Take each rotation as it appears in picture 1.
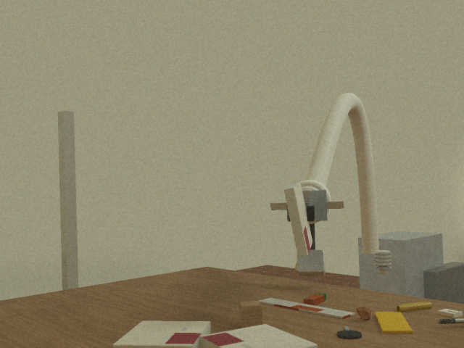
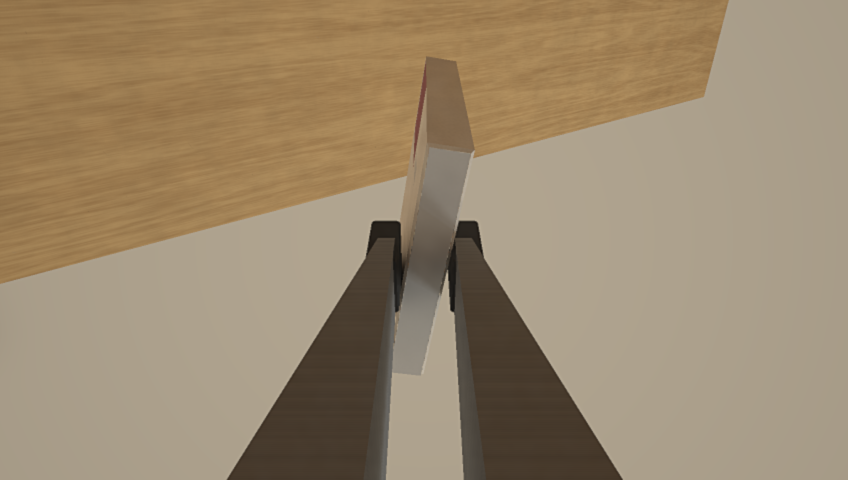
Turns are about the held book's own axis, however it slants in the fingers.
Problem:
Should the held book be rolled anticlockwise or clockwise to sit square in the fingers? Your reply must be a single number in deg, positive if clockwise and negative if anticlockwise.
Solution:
9.3
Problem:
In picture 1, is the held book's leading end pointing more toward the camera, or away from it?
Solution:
Toward
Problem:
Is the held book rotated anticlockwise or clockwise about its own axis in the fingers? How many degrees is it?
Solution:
9.3 deg anticlockwise
